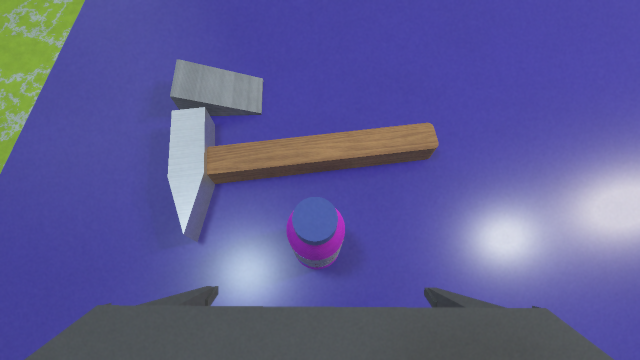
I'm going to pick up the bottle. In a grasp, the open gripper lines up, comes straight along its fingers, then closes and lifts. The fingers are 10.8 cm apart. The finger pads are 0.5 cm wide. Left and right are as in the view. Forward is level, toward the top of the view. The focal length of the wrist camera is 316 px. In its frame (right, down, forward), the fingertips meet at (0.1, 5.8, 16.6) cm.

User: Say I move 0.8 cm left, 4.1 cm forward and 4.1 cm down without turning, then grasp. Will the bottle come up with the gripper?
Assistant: Yes

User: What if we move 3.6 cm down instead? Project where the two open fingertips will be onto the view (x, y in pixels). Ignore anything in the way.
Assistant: (235, 293) and (406, 294)

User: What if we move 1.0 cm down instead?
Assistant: (224, 290) and (418, 292)

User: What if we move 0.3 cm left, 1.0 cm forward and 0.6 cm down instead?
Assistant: (219, 271) and (413, 272)

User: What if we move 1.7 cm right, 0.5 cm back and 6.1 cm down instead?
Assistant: (267, 302) and (422, 303)

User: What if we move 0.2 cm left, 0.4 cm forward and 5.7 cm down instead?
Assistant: (240, 288) and (395, 289)

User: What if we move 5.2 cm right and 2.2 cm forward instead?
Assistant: (316, 248) and (512, 249)

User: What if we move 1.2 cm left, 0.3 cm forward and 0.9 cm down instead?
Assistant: (202, 284) and (395, 285)
